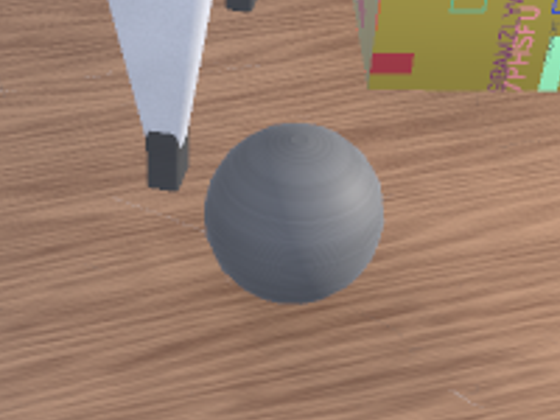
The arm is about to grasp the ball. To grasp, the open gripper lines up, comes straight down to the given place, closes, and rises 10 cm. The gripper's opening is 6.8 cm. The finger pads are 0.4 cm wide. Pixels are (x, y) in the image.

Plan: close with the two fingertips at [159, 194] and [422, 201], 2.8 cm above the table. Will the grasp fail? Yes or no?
No
